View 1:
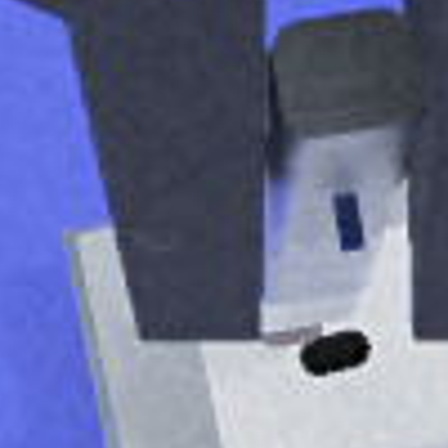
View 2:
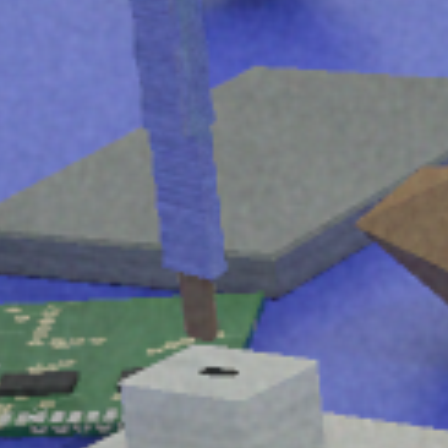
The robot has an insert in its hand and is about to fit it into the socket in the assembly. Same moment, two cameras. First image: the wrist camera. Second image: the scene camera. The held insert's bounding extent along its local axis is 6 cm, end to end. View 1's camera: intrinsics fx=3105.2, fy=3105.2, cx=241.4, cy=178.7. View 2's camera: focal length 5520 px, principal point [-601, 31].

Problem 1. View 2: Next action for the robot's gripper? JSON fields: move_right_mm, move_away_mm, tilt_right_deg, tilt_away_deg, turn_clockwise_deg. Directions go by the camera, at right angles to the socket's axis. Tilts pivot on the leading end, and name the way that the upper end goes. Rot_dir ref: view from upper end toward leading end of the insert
{"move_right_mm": 1.3, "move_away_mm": -2.2, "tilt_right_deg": 0, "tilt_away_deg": 10, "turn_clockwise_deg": -3}
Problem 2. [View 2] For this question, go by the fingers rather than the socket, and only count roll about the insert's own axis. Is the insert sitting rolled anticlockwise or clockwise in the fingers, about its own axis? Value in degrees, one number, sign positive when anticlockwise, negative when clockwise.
+10
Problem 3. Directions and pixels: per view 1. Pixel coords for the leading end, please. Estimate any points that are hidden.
[289, 331]
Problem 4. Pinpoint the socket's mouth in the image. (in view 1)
[335, 352]
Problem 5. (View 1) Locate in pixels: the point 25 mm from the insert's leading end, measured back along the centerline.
[308, 246]
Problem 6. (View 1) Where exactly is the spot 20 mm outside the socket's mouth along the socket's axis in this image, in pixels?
[309, 250]
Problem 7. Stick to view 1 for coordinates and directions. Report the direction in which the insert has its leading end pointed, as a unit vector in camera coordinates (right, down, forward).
[-0.02, 0.23, 0.97]
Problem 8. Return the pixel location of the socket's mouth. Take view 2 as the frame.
[218, 372]
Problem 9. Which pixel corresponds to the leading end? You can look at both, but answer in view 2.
[202, 335]
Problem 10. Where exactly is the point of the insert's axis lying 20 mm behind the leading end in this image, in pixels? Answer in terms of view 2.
[183, 163]
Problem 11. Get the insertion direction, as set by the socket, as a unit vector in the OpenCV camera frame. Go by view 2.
[0.13, 0.96, 0.23]
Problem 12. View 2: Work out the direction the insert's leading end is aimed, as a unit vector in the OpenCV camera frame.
[0.15, 0.91, 0.39]
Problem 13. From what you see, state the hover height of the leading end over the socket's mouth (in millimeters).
3 mm
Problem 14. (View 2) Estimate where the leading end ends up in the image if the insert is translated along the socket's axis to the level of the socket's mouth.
[205, 366]
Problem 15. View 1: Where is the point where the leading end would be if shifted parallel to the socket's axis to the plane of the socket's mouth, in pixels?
[294, 347]
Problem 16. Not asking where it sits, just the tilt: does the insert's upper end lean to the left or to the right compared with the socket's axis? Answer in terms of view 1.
right
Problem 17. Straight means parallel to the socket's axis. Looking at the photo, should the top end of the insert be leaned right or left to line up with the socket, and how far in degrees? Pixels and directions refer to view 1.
Left, 5°
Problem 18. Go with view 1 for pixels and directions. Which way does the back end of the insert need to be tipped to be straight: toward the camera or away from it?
The back end needs to be tipped away from the camera.
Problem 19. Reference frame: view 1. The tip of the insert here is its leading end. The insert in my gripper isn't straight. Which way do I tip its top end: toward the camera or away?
Away from the camera.
